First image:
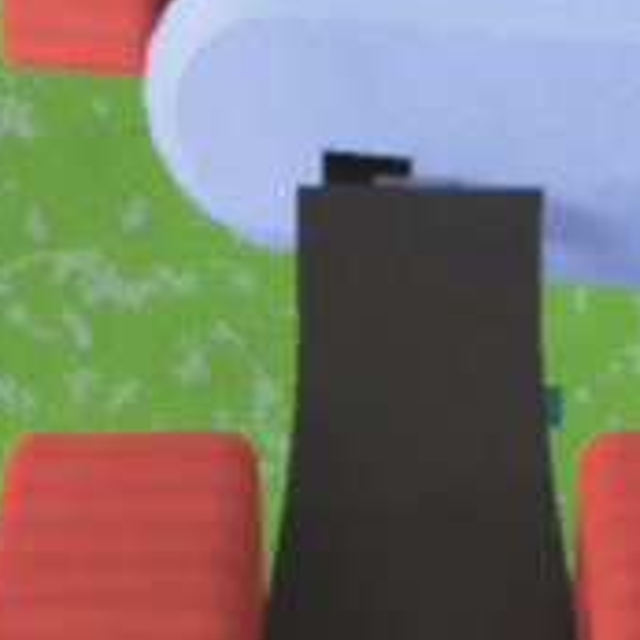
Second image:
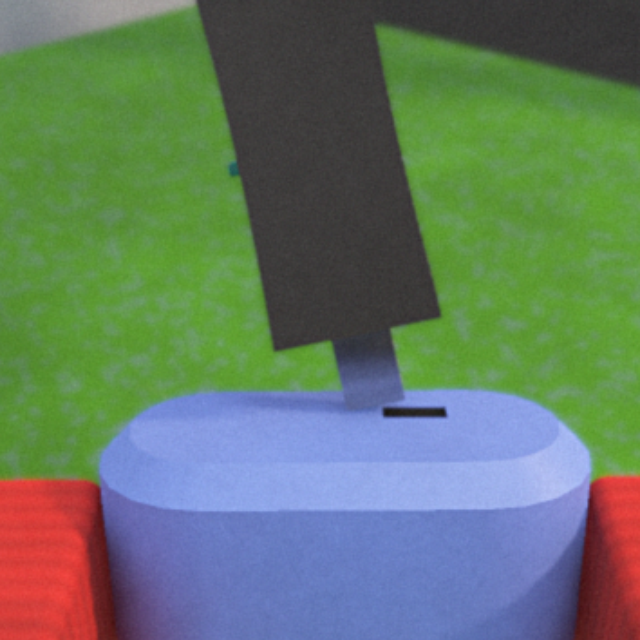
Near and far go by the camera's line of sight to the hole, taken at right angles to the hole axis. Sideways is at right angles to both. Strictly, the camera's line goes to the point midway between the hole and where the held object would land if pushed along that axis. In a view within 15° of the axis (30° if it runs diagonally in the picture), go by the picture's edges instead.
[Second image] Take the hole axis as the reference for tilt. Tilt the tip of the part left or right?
Left
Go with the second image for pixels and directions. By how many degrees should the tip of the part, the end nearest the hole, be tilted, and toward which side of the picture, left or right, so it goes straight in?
12° to the left
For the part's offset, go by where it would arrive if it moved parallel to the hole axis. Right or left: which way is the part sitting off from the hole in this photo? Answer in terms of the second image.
left
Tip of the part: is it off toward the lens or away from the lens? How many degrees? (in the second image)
Toward the lens, 3°
